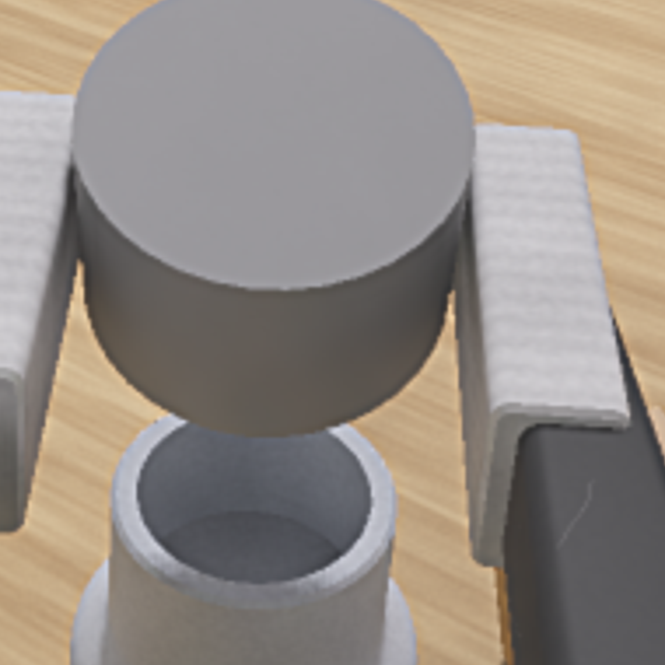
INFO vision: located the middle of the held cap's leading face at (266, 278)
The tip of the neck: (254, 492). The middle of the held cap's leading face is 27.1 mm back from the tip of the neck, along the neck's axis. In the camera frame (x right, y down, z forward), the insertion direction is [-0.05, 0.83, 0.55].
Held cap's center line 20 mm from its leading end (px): (273, 138)
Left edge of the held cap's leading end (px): (84, 267)
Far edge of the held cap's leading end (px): (275, 135)
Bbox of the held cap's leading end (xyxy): [83, 135, 449, 439]
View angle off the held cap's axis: 35 degrees
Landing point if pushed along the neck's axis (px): (252, 492)
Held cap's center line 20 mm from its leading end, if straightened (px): (278, 96)
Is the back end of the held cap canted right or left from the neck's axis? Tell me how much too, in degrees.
Left, 1 degree
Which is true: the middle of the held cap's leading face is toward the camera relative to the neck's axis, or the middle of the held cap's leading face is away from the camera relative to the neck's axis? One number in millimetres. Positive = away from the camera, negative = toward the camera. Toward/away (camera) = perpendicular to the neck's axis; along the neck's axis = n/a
0
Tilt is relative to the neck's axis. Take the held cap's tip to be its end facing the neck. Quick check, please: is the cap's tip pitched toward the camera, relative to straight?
No
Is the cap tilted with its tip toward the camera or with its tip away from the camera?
It's tilted 15° with its tip away from the camera.
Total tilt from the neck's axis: 15 degrees
